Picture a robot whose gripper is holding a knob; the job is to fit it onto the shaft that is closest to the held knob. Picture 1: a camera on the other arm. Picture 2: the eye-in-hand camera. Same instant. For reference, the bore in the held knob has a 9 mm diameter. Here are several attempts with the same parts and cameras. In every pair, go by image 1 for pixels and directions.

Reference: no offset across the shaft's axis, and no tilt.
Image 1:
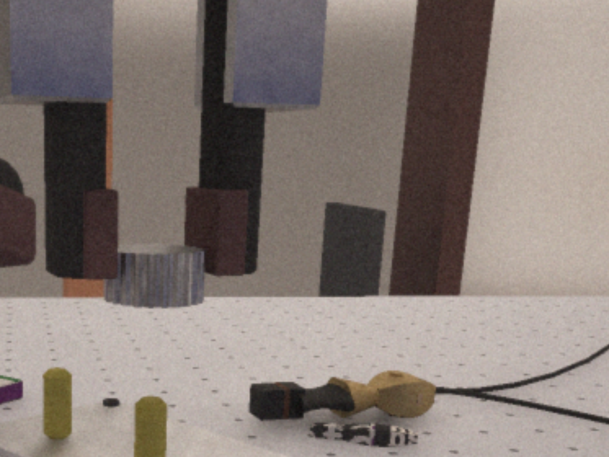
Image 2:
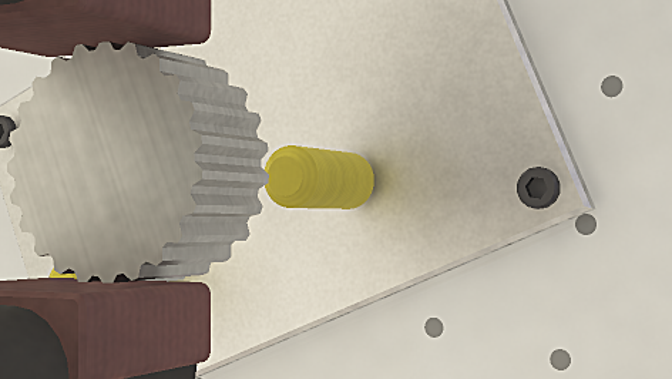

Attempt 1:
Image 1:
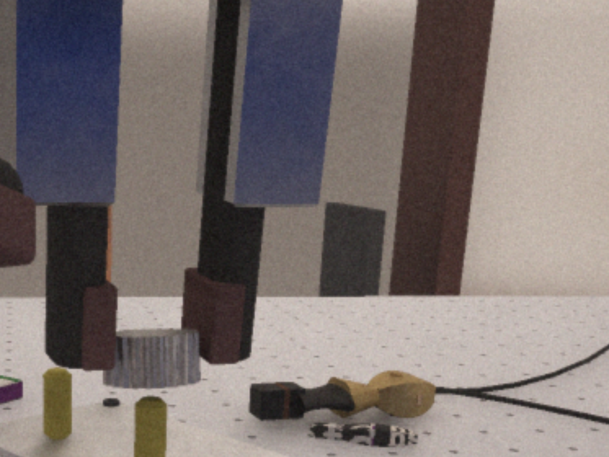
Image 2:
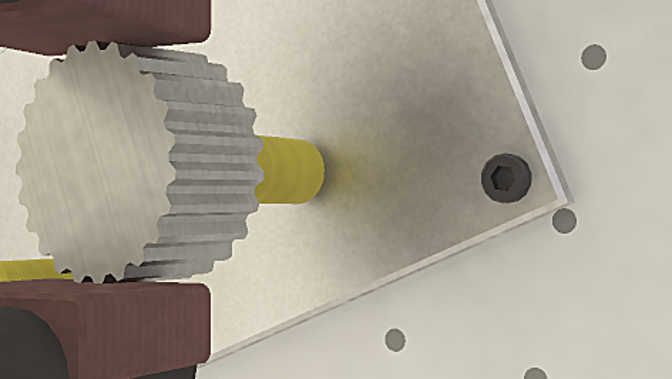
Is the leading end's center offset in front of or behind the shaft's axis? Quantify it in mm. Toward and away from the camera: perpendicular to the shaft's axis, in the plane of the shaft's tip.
0 mm

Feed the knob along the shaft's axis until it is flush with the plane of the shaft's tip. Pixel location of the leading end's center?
[151, 398]

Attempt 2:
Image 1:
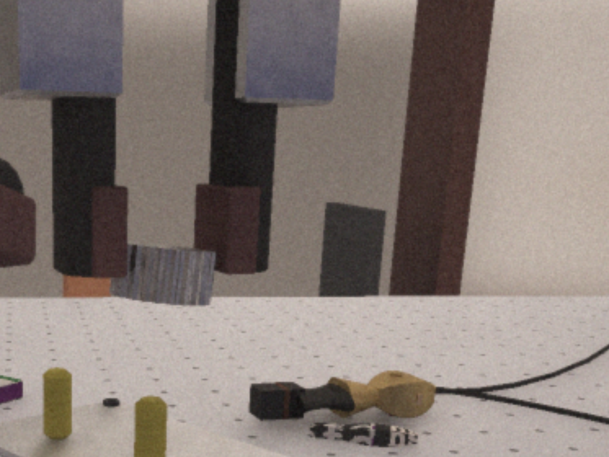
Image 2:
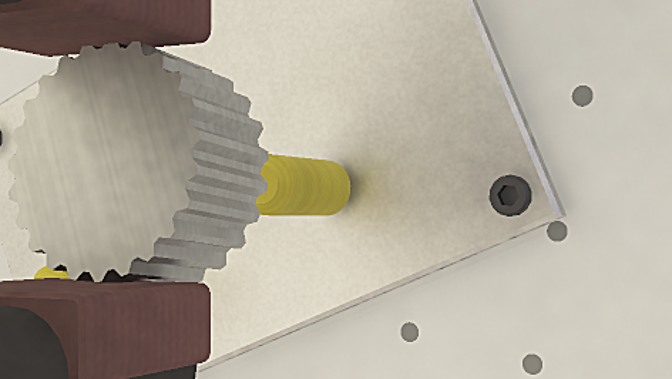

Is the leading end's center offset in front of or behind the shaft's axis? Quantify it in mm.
4 mm in front

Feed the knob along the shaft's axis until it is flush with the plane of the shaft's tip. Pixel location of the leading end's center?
[157, 402]
